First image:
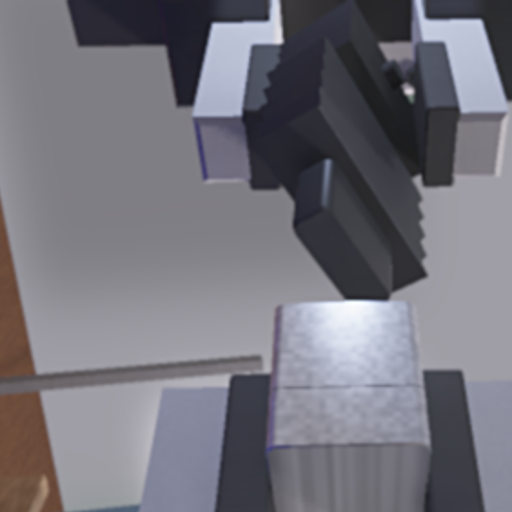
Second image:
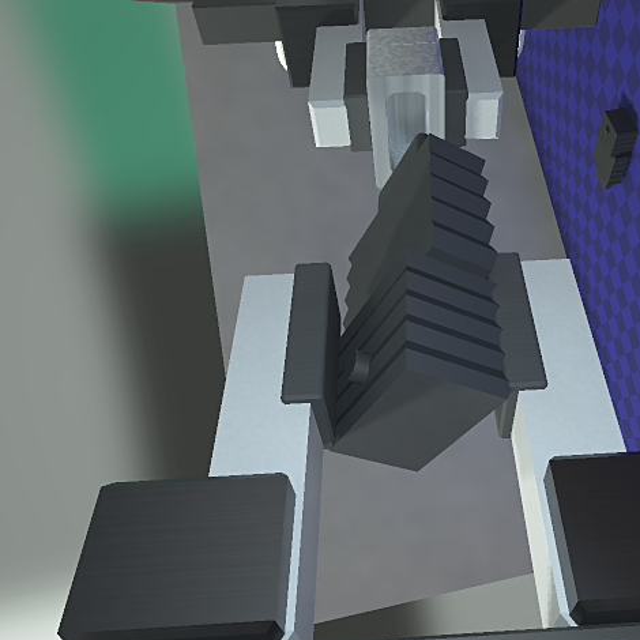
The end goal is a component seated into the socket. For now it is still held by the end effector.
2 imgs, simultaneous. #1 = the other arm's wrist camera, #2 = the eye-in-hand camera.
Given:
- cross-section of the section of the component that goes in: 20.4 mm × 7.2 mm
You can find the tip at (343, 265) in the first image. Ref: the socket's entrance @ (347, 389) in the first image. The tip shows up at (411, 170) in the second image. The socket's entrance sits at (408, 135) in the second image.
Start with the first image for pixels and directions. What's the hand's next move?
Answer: Swing the component's back end 2 deg to the left, pivoting on its tip. Twist it 31 deg anticlockwise, as seen from its back end. Move the component 5 mm further from the camera. Then guide it straight in.
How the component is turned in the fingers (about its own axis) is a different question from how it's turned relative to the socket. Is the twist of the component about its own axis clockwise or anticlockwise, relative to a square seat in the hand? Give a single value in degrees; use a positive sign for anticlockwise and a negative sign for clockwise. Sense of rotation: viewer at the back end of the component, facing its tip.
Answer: -31
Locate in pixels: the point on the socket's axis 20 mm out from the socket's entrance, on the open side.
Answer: (345, 299)
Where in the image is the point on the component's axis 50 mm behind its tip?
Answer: (350, 112)
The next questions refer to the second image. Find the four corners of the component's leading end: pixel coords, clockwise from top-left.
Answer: (419, 130), (447, 143), (404, 207), (377, 195)
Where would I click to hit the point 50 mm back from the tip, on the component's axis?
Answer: (412, 355)
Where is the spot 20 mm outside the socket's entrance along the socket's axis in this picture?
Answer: (411, 186)
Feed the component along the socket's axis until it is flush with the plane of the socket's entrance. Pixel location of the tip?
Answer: (407, 116)
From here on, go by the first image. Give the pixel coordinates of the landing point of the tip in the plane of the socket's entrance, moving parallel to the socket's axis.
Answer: (346, 362)
